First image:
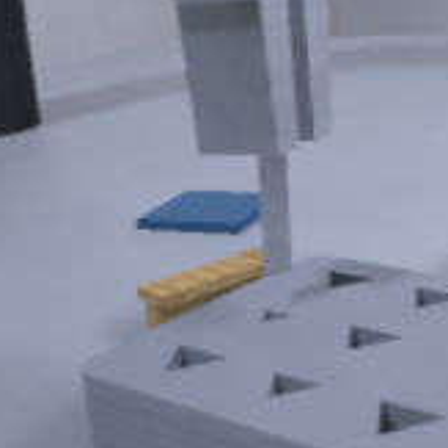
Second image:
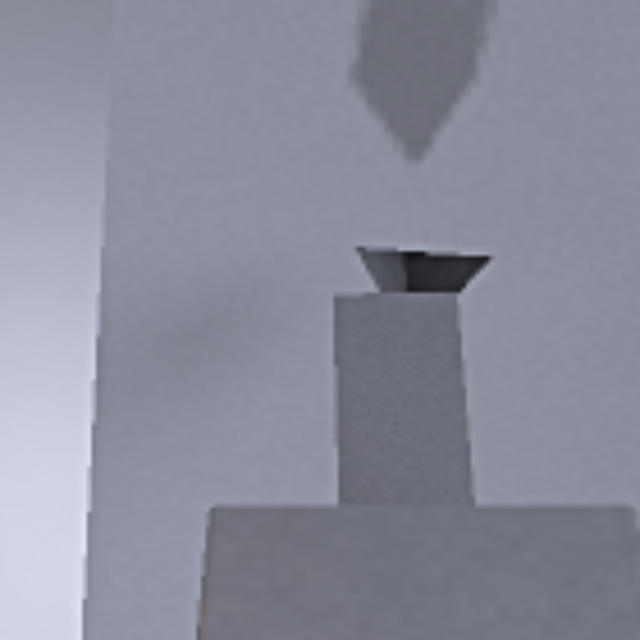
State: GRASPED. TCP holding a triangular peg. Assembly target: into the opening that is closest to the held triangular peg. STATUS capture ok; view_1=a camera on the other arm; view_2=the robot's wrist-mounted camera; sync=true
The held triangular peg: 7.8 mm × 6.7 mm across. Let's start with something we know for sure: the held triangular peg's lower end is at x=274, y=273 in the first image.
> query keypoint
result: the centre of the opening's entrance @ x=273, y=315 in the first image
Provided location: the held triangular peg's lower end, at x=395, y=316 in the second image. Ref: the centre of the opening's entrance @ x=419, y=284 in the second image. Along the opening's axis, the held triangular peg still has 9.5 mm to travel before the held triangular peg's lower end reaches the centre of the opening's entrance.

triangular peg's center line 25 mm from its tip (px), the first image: x=268, y=173
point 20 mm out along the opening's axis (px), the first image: x=268, y=238
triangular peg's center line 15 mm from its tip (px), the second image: x=403, y=468
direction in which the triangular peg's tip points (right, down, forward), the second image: [-0.04, -0.67, 0.74]
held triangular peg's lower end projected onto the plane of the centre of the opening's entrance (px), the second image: x=390, y=228
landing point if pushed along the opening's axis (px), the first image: x=276, y=308
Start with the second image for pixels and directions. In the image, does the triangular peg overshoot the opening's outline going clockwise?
No.
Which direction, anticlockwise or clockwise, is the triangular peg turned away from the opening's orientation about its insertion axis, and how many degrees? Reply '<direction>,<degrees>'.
anticlockwise,7
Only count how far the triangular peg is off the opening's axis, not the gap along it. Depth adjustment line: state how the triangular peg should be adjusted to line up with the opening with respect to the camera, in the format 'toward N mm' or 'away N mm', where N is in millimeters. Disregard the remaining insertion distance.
away 4.6 mm
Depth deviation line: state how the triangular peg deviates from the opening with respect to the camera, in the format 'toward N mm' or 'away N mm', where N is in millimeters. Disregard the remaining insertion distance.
toward 4.6 mm
